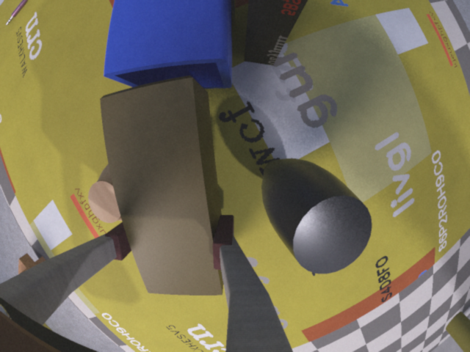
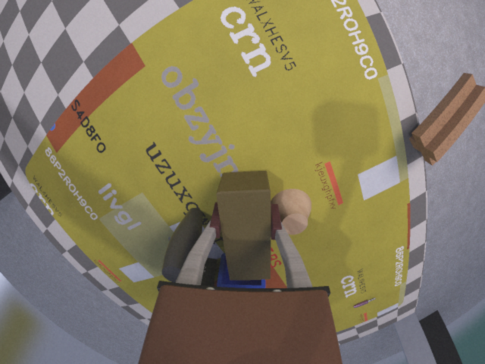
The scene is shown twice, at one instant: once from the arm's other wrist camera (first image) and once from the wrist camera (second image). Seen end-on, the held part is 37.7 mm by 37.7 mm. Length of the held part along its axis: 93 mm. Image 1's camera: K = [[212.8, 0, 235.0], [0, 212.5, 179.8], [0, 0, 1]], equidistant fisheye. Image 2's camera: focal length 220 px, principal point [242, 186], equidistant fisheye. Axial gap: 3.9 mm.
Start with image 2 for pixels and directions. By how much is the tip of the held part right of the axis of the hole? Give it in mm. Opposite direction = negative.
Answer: +8

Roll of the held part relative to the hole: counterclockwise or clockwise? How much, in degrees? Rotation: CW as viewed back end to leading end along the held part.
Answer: 0.0°

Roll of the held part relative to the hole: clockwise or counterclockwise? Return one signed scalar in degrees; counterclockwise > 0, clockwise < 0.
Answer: 0.0

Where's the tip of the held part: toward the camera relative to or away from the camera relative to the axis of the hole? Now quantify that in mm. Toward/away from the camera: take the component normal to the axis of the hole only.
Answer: away, 2 mm

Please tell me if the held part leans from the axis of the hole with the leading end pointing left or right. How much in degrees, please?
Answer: right, 5.1°

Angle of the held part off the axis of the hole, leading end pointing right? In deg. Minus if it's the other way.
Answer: +5.1

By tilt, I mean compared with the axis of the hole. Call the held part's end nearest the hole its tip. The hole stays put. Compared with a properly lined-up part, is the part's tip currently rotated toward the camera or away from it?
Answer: The tip is rotated 2.5° toward the camera.

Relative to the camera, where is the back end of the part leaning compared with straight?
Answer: Away from the camera
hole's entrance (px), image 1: [176, 79]
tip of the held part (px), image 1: [159, 90]
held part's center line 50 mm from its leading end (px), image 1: [174, 199]
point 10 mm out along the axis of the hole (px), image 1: [175, 102]
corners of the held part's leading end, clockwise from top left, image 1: [103, 95], [189, 75], [205, 90], [141, 101]
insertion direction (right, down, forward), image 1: [0.00, -0.98, -0.22]
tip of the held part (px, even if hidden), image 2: [250, 266]
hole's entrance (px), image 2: [242, 270]
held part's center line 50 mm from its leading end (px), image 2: [247, 226]
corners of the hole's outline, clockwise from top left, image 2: [224, 255], [260, 256], [261, 285], [221, 284]
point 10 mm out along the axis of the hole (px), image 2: [242, 263]
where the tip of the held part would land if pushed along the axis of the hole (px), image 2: [250, 268]
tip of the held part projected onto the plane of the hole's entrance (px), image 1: [159, 82]

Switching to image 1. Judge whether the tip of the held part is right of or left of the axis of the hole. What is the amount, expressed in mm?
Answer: left, 7 mm

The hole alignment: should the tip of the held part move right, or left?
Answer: right

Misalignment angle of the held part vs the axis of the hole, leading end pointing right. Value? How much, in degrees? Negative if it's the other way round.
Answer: -5.6

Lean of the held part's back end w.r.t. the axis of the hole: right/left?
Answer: right
